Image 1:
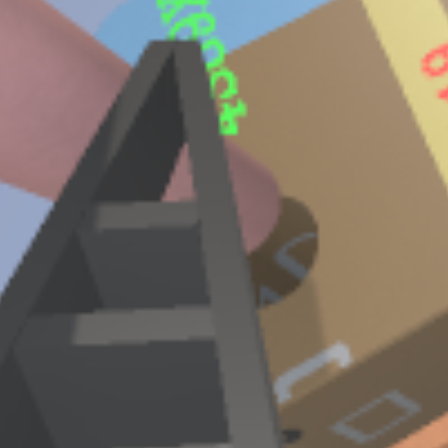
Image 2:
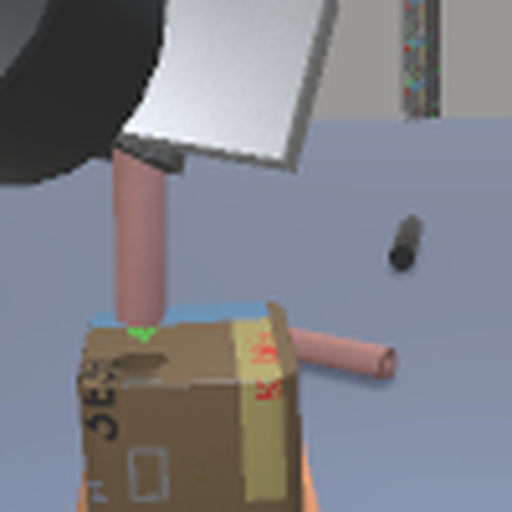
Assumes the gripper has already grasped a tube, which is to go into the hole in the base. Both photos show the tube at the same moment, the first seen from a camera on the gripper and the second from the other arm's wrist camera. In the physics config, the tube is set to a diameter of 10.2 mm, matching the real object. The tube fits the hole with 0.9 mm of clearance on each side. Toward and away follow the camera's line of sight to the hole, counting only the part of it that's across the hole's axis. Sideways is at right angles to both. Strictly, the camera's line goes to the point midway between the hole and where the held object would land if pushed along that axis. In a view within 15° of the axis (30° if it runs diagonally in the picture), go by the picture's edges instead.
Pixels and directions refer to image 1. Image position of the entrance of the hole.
(263, 250)

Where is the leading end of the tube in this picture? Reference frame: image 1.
(228, 207)

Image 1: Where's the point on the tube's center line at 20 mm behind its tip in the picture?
(156, 167)

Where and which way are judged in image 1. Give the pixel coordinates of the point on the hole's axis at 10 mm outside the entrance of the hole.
(222, 220)

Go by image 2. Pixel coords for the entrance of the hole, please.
(139, 361)

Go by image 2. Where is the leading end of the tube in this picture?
(140, 315)

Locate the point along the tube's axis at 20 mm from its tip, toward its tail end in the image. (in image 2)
(139, 228)

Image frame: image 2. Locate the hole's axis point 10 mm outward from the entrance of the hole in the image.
(136, 315)

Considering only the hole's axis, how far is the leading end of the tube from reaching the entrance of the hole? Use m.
0.009 m

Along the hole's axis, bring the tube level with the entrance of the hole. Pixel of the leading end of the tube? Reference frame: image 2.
(143, 359)

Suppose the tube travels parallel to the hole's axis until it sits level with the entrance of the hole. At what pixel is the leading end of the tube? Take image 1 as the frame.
(266, 236)

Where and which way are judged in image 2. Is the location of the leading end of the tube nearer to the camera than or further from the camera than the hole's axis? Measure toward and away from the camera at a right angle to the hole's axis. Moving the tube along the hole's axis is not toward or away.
Further

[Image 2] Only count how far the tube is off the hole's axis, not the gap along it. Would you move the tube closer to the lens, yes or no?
Yes

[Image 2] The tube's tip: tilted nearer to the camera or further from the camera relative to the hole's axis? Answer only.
Further

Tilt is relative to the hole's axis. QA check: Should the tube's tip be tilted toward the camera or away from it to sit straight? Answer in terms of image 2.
The tip should be tilted 13° toward the camera.

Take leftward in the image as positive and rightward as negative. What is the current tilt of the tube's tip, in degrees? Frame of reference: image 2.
3°

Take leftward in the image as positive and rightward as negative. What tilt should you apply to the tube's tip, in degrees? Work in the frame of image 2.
-3°

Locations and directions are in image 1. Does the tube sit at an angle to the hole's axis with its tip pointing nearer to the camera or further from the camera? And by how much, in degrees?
13° further

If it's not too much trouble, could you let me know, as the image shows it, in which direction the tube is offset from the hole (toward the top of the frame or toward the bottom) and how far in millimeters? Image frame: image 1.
Toward the top of the frame, 1 mm

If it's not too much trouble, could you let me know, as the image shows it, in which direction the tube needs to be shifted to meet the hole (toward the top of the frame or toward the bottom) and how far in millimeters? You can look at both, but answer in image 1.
Toward the bottom of the frame, 1 mm
